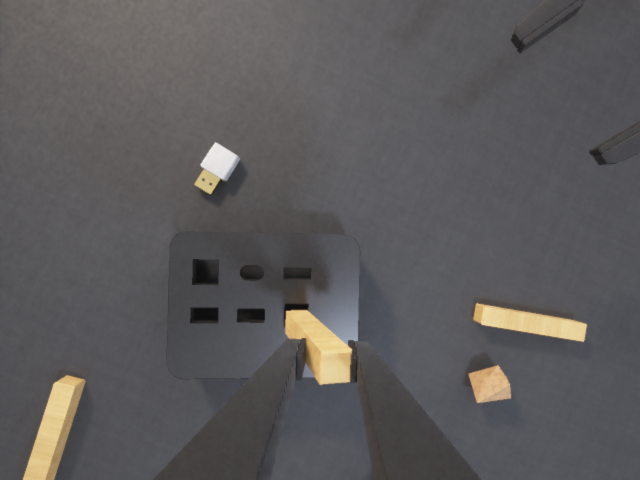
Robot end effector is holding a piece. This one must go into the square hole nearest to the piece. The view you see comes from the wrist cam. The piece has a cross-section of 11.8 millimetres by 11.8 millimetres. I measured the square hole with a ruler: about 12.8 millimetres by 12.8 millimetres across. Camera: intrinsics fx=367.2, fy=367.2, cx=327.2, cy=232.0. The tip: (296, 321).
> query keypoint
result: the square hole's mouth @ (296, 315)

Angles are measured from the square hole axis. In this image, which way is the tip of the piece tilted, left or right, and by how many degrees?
Left, 11 degrees
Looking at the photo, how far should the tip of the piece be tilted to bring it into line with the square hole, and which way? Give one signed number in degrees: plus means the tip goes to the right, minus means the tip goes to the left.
11°
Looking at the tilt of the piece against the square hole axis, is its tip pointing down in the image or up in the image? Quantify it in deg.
0 deg
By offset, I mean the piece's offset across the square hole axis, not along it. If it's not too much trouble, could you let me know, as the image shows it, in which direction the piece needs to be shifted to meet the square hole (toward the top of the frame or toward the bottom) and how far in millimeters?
Toward the top of the frame, 2.4 mm
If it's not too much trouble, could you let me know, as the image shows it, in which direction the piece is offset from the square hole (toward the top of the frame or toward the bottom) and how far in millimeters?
Toward the bottom of the frame, 2.4 mm
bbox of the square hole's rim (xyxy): [284, 304, 308, 327]
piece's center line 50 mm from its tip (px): (319, 348)
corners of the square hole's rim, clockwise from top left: (285, 304), (308, 304), (307, 327), (284, 327)
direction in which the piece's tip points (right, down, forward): [-0.28, 0.00, 0.96]
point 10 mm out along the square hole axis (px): (296, 319)
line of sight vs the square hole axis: 12 deg
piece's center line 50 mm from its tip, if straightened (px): (296, 348)
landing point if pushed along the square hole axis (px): (295, 320)
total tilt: 11 deg
